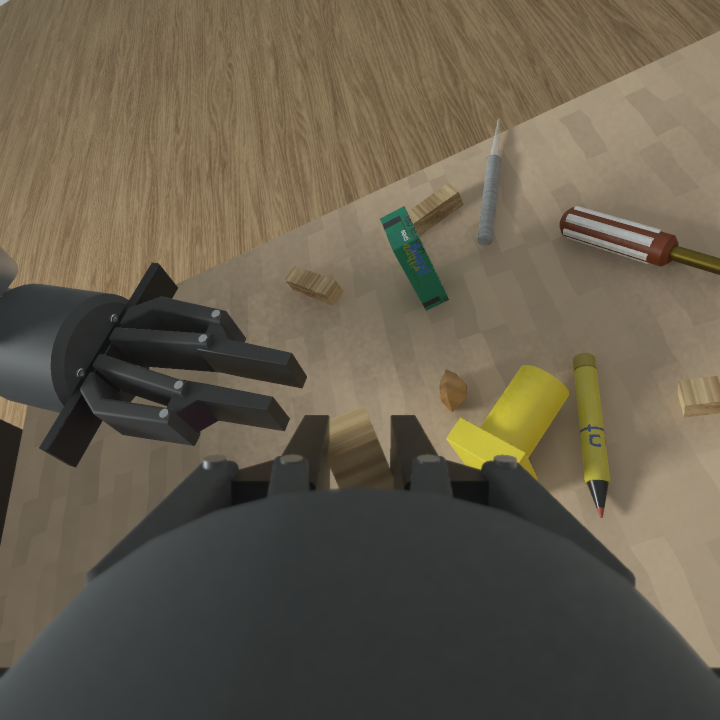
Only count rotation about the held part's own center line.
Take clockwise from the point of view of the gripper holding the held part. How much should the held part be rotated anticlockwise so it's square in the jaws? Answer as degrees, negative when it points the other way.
-22
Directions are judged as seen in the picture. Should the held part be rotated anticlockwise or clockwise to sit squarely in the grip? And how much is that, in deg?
Clockwise, 22°
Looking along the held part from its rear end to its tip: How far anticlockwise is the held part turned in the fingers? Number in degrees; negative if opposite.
22
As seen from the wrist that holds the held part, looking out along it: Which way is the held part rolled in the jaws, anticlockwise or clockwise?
Anticlockwise
